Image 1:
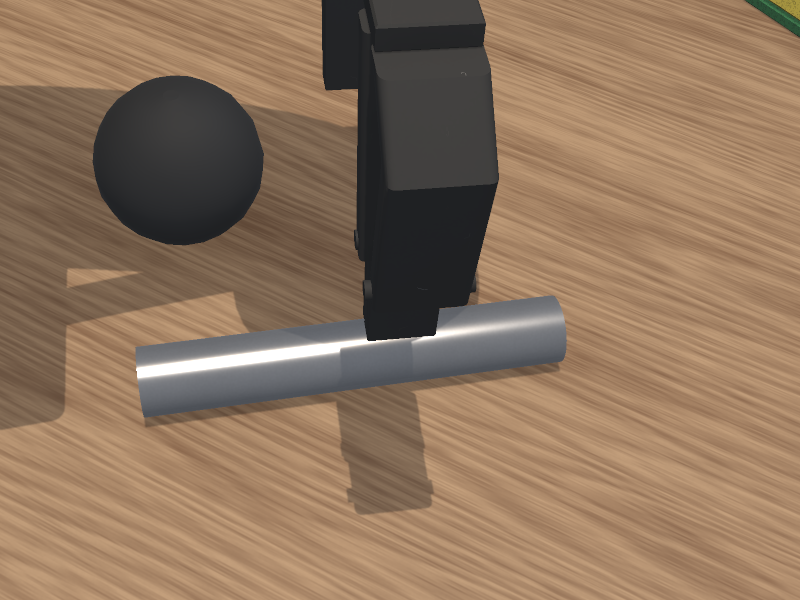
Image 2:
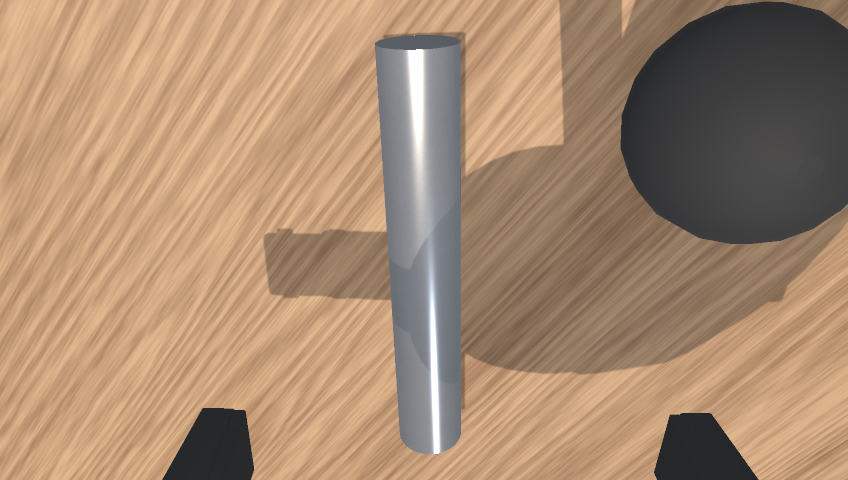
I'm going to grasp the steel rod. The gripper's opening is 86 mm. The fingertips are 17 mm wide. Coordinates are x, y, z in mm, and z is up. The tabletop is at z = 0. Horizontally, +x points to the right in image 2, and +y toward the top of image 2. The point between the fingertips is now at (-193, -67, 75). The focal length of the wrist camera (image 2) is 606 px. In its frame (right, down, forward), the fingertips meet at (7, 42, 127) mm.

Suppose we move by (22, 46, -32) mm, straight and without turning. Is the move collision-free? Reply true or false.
false
